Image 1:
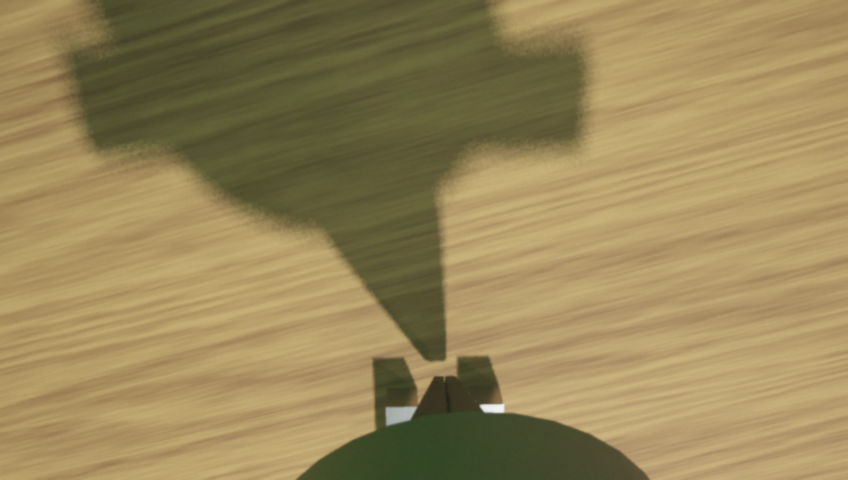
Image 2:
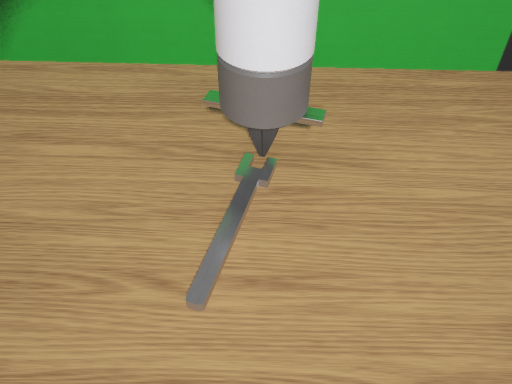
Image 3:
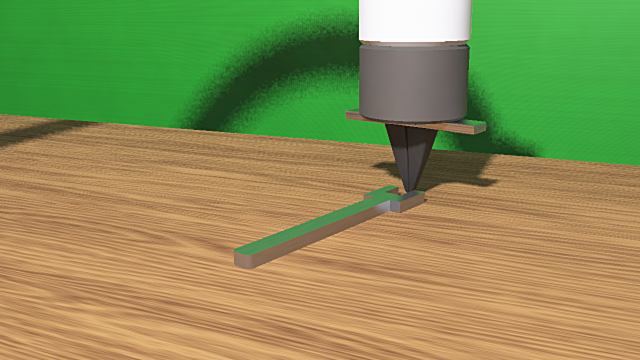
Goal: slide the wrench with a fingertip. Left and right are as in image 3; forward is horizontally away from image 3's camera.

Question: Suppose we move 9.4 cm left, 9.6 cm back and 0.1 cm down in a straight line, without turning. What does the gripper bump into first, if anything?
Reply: The wrench
